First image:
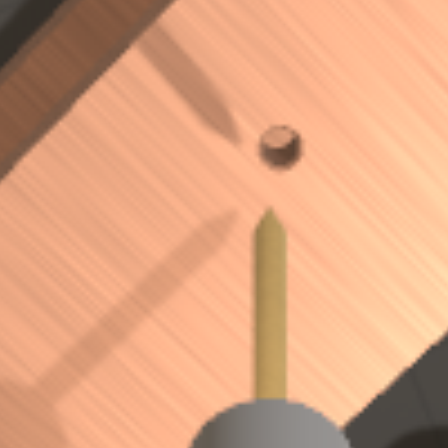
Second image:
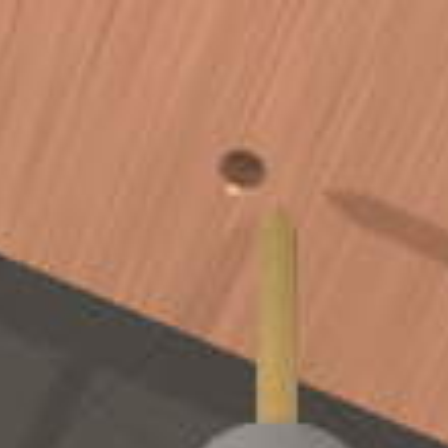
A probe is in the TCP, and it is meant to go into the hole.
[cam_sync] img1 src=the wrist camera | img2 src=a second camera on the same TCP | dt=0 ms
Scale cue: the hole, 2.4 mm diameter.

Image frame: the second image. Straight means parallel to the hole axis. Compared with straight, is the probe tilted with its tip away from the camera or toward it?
It's tilted with its tip away from the camera.
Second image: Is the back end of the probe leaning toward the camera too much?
Yes
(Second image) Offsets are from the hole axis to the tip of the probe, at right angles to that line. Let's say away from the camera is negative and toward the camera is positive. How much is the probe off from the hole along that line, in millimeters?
+1.0 mm
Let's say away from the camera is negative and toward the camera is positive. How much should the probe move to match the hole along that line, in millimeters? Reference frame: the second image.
-1.0 mm
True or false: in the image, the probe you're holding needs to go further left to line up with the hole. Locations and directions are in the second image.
True
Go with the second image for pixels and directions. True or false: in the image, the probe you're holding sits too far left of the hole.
False
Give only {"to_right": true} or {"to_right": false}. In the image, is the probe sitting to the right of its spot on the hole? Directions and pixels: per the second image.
{"to_right": true}
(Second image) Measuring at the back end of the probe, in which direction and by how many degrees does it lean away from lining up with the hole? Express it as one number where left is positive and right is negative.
-8°
